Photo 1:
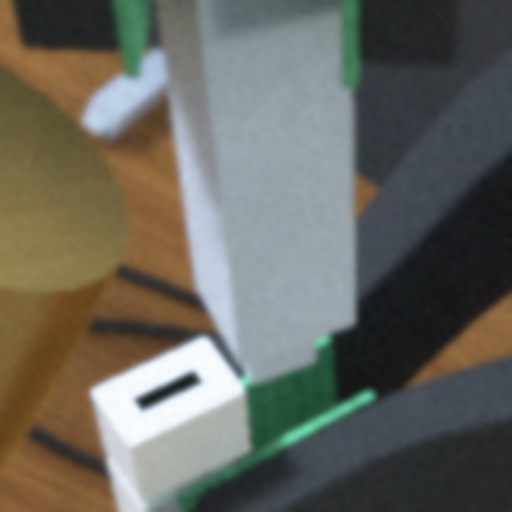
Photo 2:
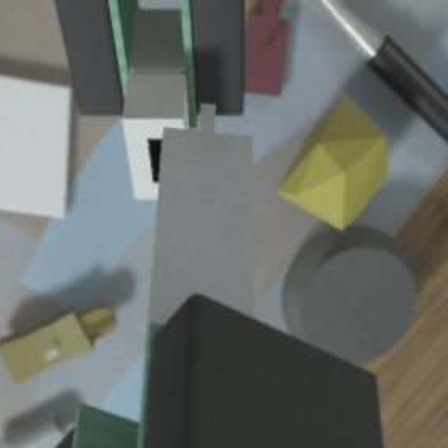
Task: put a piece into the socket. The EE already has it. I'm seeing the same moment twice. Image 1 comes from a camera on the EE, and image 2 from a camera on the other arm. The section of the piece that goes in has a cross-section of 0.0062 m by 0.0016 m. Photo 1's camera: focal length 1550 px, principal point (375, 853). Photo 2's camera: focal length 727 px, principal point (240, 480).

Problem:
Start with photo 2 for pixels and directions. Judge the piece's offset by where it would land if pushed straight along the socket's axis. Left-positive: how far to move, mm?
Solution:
5.5 mm
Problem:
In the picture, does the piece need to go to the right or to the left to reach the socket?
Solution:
It needs to go to the left.
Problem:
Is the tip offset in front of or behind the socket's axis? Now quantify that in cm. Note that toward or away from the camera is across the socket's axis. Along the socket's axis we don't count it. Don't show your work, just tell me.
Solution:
in front, 0.89 cm
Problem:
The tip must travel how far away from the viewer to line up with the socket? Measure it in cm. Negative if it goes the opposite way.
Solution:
+0.89
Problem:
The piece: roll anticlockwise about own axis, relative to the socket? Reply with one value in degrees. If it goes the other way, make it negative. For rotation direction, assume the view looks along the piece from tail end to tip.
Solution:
-7
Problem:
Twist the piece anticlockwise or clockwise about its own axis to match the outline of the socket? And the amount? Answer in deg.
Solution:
anticlockwise, 7°
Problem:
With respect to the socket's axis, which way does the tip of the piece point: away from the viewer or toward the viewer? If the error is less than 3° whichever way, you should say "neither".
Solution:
neither
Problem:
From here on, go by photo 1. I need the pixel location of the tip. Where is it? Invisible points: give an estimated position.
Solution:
(280, 367)
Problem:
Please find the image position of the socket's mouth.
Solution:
(168, 390)
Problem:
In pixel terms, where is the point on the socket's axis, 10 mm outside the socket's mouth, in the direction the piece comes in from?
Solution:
(155, 311)
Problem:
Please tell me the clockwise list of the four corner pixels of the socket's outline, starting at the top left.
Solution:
(130, 398), (194, 368), (205, 383), (141, 413)
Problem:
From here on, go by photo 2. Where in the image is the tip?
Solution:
(206, 127)
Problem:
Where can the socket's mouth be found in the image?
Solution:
(157, 161)
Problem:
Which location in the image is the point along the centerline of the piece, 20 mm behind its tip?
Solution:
(200, 259)
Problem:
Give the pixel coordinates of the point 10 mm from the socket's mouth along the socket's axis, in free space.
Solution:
(153, 217)
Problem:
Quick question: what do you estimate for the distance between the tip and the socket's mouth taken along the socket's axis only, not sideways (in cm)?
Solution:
0.46 cm
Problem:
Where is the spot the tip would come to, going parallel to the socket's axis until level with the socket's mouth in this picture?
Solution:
(206, 101)
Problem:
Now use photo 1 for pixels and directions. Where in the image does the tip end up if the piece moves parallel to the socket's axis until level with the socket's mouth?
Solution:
(282, 402)
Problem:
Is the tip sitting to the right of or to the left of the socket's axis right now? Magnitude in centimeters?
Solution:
right, 1.02 cm
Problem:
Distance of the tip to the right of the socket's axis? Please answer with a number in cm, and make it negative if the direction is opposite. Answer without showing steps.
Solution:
+1.02
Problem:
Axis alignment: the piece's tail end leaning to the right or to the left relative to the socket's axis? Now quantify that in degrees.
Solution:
left, 1°
